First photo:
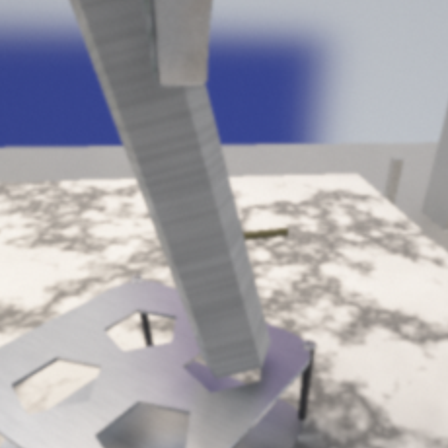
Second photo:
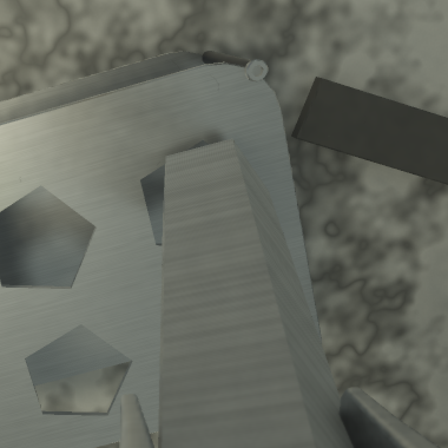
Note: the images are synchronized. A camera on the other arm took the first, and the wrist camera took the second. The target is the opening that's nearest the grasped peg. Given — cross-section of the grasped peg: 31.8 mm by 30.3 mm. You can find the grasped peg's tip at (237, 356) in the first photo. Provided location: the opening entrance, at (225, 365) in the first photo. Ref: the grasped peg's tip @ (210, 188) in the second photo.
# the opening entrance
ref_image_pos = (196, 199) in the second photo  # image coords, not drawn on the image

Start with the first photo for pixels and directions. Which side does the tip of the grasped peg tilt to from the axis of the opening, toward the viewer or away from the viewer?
toward

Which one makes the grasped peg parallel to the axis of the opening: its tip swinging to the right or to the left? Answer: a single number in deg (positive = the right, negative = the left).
-13

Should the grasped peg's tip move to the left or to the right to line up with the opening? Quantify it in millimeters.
left, 5.5 mm

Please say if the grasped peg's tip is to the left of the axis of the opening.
no

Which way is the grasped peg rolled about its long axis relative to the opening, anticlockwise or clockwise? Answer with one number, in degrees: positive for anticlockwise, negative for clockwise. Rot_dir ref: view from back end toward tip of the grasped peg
-14

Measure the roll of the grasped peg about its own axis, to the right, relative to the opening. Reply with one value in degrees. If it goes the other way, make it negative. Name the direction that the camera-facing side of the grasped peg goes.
-14
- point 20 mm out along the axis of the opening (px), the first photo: (223, 328)
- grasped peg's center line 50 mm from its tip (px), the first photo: (203, 249)
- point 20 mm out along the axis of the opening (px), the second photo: (214, 220)
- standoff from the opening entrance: 4.3 mm
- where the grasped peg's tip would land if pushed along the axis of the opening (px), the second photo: (206, 184)
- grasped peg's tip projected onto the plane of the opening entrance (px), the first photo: (237, 363)

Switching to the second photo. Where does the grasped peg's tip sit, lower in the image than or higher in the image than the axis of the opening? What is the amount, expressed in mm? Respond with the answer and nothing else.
higher, 4.9 mm

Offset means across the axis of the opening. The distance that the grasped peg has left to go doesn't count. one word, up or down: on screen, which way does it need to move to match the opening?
down
